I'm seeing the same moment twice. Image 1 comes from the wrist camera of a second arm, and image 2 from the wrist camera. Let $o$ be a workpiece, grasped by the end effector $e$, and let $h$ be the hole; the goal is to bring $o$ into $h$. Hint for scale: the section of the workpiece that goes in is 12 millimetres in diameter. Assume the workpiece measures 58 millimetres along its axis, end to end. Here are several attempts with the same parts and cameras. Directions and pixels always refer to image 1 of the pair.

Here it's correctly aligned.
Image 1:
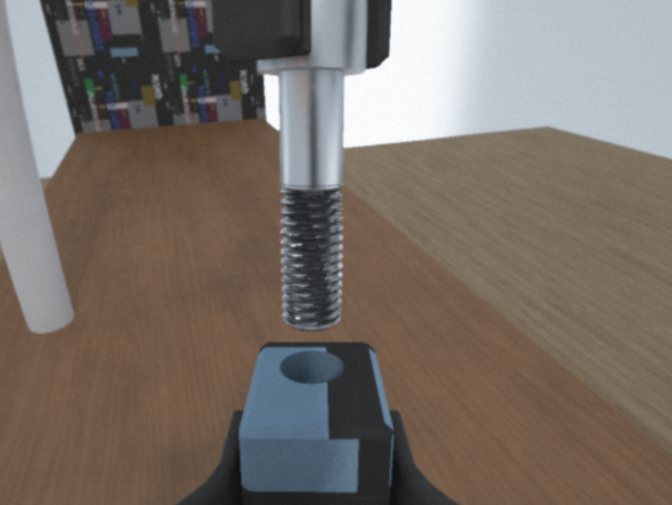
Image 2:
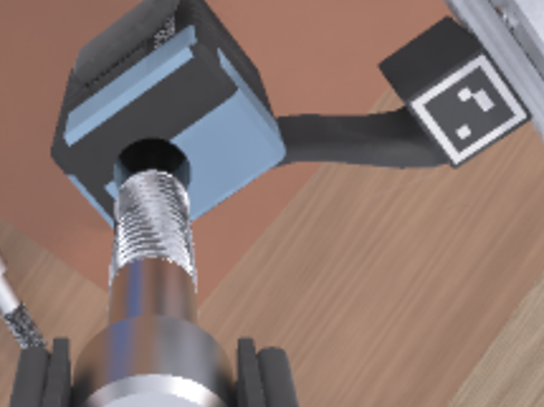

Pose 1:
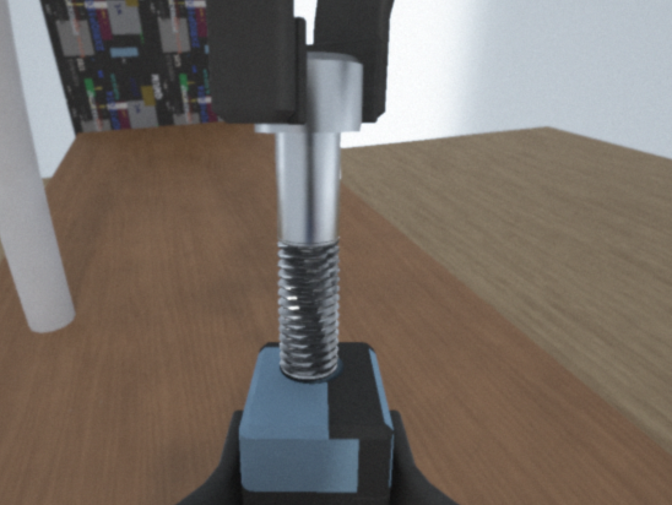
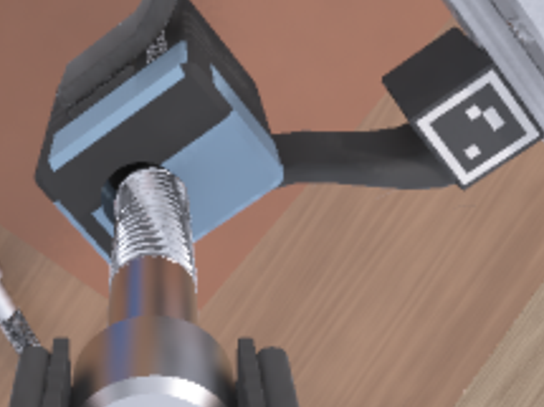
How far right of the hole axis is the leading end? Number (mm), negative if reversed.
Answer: -0.6
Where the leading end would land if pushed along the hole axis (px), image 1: (308, 370)
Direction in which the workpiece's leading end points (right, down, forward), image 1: [0.00, 0.96, 0.29]

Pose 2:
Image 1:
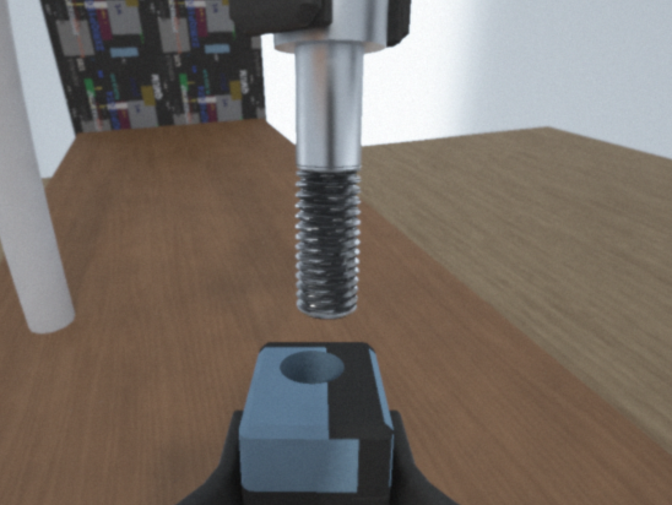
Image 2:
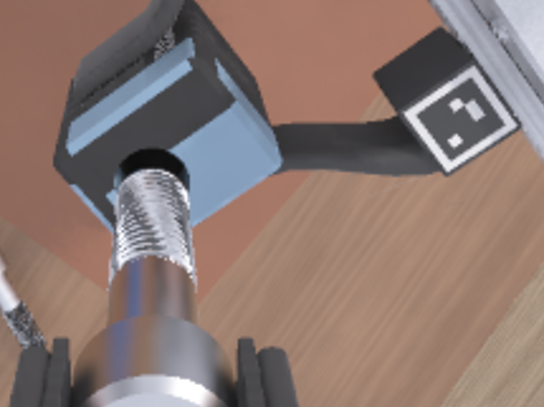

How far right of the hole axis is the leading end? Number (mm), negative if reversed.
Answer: 3.0
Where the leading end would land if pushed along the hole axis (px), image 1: (326, 371)
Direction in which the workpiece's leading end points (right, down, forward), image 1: [0.00, 0.96, 0.29]
